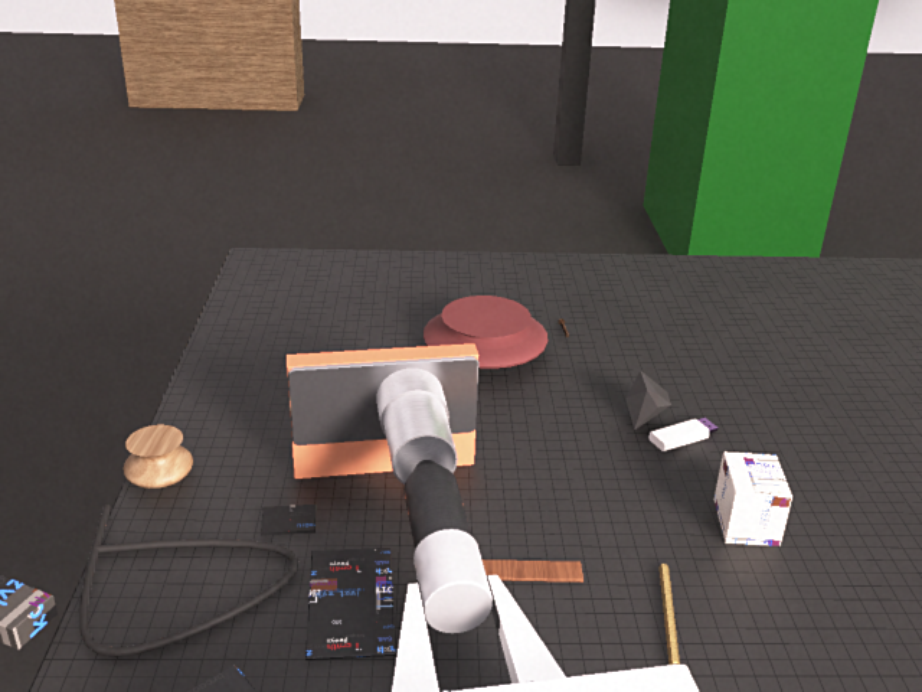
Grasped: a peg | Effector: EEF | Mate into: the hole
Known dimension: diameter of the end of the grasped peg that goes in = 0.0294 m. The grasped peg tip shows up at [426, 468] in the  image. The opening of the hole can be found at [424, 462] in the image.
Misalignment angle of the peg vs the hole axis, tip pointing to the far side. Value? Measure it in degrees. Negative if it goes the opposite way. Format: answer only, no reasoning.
0
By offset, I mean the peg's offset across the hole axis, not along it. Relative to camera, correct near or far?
Near
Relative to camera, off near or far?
Far
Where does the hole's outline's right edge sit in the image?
[455, 454]
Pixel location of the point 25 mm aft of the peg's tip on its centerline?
[432, 496]
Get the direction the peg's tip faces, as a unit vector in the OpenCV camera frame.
[-0.17, -0.49, 0.86]
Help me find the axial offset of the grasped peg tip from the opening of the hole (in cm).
0.37
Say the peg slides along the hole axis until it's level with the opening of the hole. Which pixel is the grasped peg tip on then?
[425, 464]
